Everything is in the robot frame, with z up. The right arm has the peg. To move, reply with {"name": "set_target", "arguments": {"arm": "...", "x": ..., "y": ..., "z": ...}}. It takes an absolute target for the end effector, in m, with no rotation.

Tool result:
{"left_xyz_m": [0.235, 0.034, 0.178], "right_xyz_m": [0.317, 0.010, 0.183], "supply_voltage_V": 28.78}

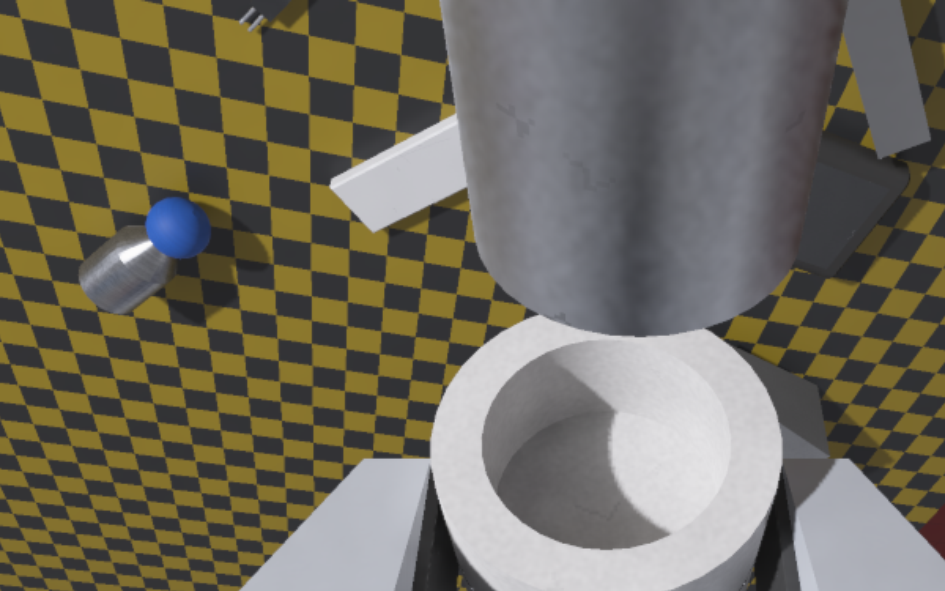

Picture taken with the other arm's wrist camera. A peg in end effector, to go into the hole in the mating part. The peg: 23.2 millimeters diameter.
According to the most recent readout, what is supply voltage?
28.78 V
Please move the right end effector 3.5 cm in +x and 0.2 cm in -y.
{"name": "set_target", "arguments": {"arm": "right", "x": 0.352, "y": 0.008, "z": 0.183}}
